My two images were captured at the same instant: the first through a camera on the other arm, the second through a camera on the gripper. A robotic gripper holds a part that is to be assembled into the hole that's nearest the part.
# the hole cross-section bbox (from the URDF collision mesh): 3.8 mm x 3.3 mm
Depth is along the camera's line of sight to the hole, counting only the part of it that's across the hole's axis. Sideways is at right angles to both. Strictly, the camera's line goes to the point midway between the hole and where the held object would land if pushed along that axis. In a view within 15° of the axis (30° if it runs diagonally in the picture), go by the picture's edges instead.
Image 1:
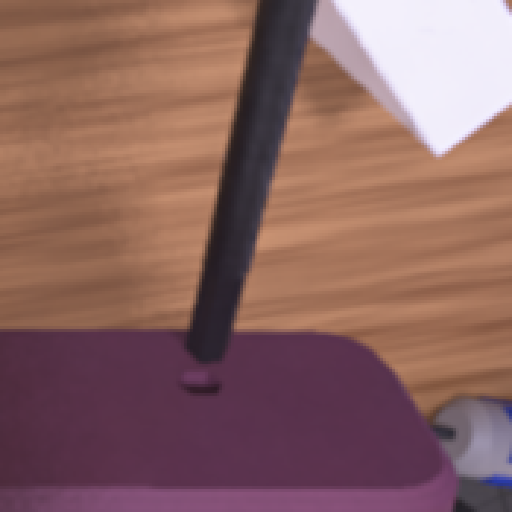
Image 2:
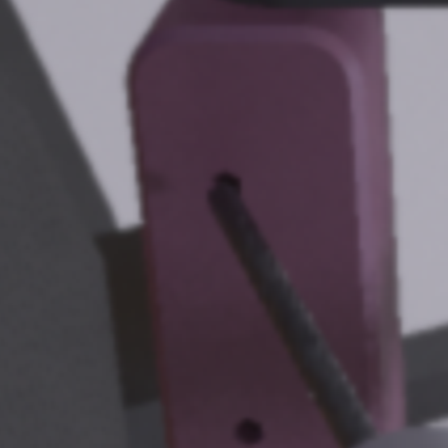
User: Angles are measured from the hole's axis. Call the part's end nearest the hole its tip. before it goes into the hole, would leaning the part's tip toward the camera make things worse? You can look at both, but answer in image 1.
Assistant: no
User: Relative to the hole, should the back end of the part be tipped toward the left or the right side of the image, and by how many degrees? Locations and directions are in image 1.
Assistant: Toward the left side, 3 degrees
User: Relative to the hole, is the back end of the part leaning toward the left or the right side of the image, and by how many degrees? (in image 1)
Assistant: Toward the right side, 3 degrees
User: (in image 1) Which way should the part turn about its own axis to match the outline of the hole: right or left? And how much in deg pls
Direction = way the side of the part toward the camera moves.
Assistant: Can't tell exactly from this view: probably between 18 degrees left and 12 degrees right. I'd look again from closer, or from another side.
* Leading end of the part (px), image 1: (206, 349)
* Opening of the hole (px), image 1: (200, 383)
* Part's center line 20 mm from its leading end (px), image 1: (249, 163)
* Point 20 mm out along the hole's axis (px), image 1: (234, 149)
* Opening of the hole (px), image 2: (226, 187)
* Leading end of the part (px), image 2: (221, 196)
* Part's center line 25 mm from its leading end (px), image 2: (274, 290)
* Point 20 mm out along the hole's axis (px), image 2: (196, 256)
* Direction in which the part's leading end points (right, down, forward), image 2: [-0.34, -0.48, 0.80]
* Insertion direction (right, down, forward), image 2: [0.00, -0.48, 0.88]
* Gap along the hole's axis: 3.1 mm
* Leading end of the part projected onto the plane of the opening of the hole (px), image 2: (225, 186)
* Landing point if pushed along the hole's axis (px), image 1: (201, 383)
